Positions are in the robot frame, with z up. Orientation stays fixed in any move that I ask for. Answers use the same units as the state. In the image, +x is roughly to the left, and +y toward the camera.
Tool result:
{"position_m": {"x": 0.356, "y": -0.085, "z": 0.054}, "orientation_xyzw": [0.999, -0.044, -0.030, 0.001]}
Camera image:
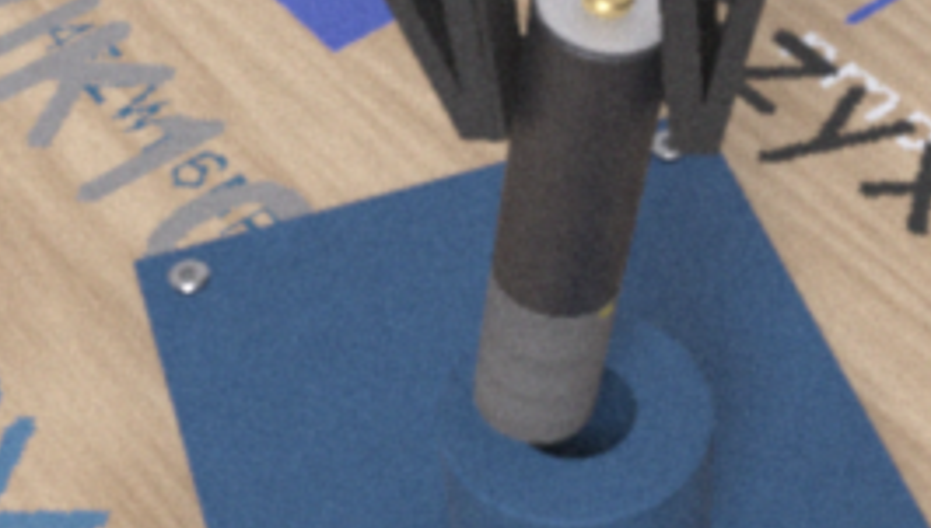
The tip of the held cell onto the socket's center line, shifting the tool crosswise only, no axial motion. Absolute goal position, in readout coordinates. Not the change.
{"x": 0.353, "y": -0.086, "z": 0.054}
